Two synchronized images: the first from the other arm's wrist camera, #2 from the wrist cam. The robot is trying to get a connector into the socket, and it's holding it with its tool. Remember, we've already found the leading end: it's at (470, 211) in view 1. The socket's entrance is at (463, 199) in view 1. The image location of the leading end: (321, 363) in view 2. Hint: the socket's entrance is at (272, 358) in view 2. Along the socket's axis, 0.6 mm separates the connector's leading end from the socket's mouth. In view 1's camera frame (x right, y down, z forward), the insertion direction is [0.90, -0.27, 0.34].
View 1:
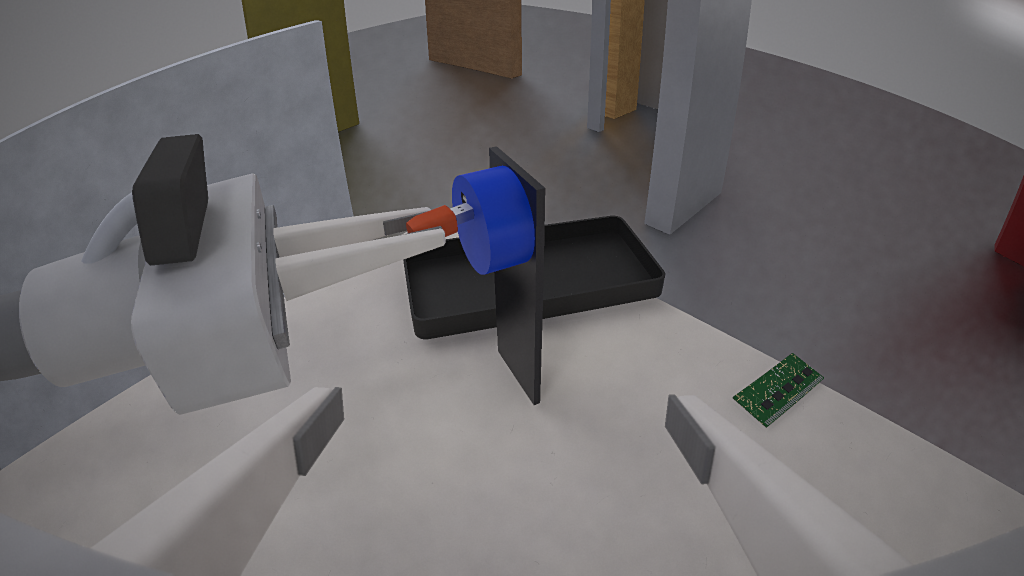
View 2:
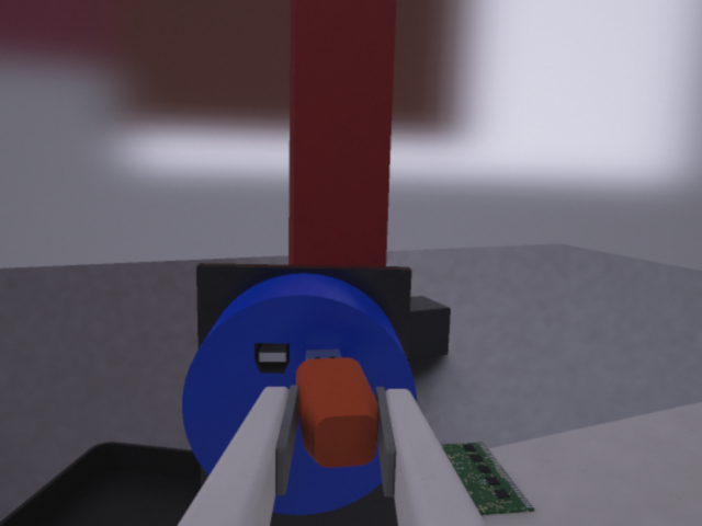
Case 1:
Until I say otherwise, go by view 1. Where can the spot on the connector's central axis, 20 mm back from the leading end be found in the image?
(438, 223)
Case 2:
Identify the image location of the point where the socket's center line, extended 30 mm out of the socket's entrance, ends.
(413, 212)
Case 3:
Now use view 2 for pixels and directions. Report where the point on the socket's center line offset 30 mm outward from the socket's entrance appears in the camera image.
(258, 412)
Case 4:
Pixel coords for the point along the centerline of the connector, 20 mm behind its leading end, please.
(333, 401)
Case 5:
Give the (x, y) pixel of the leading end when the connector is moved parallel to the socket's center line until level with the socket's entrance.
(321, 362)
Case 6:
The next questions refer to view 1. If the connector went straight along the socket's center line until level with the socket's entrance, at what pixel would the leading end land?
(471, 210)
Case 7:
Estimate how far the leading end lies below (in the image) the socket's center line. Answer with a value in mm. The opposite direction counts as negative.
7.0
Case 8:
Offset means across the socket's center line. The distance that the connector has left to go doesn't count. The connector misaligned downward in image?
Yes
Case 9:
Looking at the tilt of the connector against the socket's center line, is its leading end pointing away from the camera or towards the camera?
away
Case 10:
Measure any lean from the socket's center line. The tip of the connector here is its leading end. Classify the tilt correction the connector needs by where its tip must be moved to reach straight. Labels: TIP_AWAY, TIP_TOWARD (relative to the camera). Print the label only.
TIP_TOWARD
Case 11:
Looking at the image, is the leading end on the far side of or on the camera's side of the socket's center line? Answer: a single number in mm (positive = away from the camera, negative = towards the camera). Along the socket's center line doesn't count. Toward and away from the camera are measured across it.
-9.9
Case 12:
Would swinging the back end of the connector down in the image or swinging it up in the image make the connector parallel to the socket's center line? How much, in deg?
6° up
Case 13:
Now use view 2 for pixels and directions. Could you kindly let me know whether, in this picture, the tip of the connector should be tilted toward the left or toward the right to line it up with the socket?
The tip should be tilted toward the right.
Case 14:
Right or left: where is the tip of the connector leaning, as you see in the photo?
left
